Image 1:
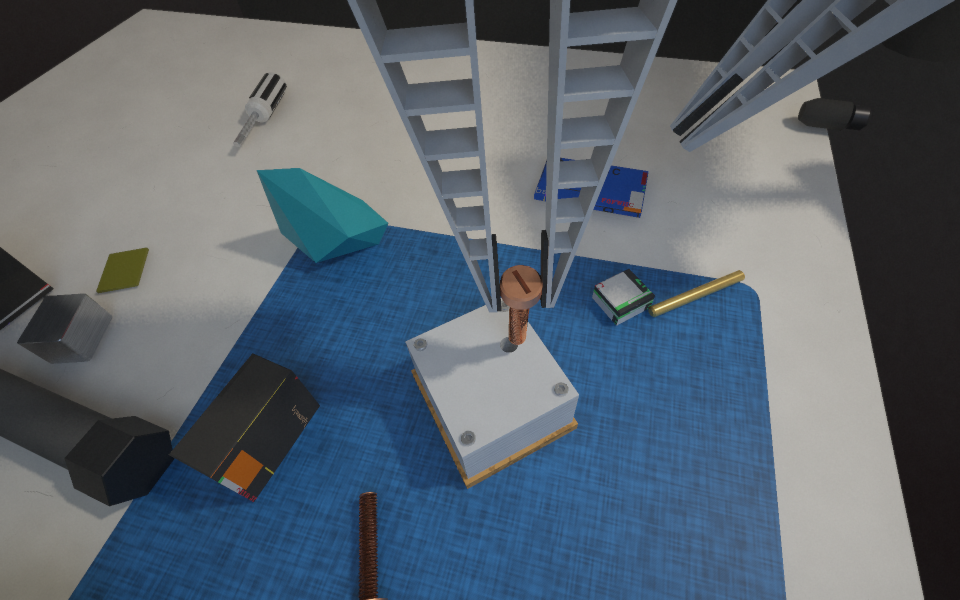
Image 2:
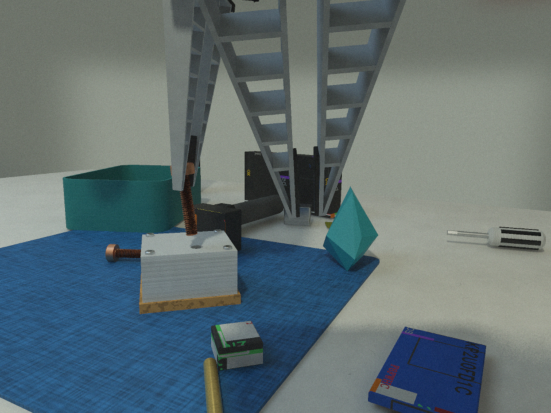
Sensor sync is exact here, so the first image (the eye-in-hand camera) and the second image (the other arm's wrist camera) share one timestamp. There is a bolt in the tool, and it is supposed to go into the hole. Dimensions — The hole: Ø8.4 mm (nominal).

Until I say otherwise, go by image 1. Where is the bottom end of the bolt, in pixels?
(517, 337)

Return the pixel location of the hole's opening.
(508, 344)

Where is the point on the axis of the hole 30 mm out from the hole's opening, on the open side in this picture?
(508, 307)

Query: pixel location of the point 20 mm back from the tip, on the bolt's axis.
(518, 316)

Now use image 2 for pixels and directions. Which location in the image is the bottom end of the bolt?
(191, 234)

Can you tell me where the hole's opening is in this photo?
(196, 247)

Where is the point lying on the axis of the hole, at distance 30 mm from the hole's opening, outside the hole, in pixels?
(196, 203)

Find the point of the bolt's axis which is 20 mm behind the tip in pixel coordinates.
(187, 205)

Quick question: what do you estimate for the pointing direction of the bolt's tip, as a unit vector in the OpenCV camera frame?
[0.10, 0.98, 0.18]

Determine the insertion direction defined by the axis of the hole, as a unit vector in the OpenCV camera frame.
[-0.02, 0.98, 0.18]

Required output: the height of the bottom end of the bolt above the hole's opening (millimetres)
9.5 mm

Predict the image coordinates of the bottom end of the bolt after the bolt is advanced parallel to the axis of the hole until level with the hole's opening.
(192, 248)

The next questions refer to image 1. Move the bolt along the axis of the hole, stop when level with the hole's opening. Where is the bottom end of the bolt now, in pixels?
(517, 348)

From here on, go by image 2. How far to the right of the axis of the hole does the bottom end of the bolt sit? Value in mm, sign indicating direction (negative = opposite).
-3.1

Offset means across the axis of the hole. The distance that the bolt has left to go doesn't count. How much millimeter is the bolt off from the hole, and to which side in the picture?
3.1 mm to the left

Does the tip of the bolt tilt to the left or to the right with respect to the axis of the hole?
right

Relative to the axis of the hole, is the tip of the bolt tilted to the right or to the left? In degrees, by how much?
right, 6.8°

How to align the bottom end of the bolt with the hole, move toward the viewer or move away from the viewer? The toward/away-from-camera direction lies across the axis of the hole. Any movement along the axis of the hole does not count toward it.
away

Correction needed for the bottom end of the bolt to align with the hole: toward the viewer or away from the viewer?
away

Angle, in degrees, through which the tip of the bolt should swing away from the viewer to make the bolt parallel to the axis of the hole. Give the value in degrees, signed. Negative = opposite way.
1.4

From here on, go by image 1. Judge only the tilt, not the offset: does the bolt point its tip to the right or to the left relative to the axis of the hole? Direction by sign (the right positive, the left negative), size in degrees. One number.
-1.5
